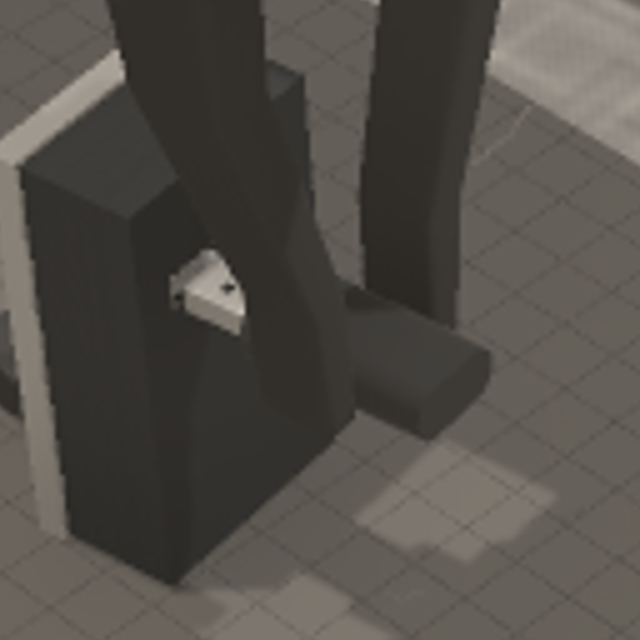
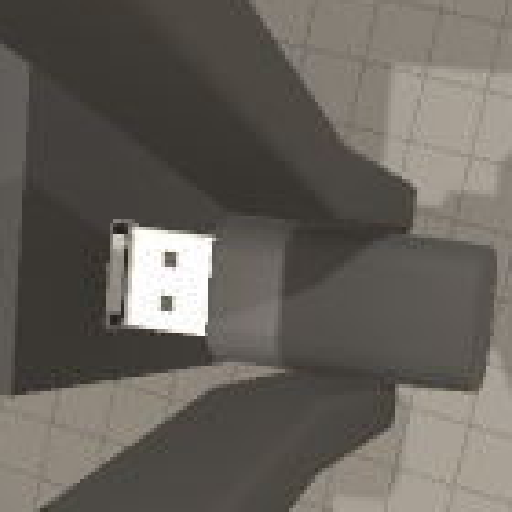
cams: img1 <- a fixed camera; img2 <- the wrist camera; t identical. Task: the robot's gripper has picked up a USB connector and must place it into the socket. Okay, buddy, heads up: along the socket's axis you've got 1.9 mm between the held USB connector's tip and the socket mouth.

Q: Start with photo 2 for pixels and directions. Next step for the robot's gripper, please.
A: It's lined up and straight, so slide it straight in.
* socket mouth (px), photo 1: (199, 270)
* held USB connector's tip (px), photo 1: (209, 275)
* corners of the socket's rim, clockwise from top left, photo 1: (170, 280), (225, 234), (228, 260), (173, 307)
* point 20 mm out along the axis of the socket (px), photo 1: (309, 323)
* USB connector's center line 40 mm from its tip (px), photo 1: (432, 383)
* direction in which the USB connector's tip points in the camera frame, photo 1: [-0.83, -0.41, 0.38]
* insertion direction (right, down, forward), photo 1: [-0.83, -0.41, 0.38]
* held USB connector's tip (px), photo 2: (135, 276)
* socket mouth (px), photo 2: (121, 274)
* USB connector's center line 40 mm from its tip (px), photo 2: (449, 315)
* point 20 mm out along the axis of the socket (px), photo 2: (273, 293)
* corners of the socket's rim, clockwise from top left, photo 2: (113, 222), (136, 224), (129, 323), (106, 325)
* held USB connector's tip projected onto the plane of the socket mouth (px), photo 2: (121, 274)
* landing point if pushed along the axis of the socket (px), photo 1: (199, 270)

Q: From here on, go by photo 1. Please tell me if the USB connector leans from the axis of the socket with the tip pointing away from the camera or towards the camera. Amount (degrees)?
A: 0.0 degrees
